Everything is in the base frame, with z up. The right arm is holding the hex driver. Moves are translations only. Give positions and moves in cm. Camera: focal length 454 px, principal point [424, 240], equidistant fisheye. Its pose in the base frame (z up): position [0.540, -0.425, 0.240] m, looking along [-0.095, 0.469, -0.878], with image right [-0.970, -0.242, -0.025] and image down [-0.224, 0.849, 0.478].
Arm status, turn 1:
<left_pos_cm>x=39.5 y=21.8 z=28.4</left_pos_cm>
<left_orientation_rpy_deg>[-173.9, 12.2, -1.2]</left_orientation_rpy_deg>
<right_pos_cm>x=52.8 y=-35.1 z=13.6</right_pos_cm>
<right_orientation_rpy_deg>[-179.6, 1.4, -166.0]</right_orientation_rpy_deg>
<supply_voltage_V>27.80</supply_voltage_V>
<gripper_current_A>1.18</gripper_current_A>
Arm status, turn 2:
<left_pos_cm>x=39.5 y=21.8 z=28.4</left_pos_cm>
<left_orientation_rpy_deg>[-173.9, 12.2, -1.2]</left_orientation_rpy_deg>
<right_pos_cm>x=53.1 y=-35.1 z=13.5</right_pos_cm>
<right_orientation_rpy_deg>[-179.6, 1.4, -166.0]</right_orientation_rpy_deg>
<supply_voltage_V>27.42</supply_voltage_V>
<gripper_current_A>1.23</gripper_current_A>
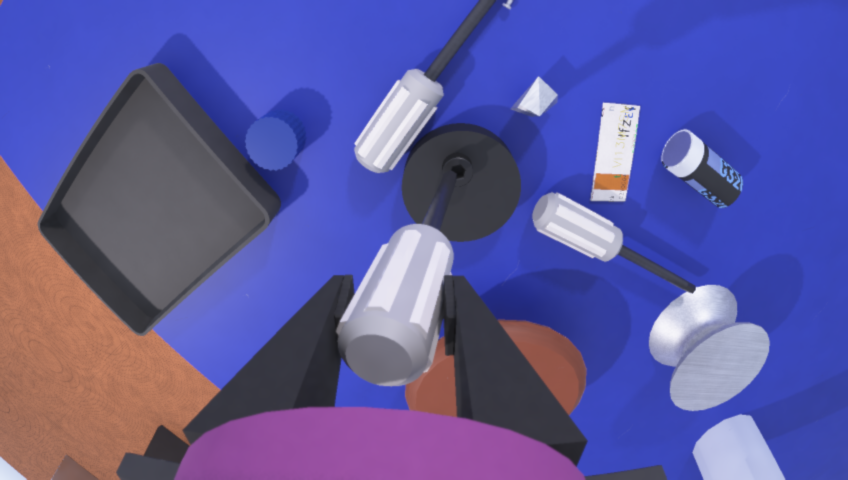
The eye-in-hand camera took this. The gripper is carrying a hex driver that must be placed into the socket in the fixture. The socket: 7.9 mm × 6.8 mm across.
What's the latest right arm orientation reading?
[-179.6, 1.4, -166.0]

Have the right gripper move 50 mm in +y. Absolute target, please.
x=53.1 y=-30.1 z=13.5
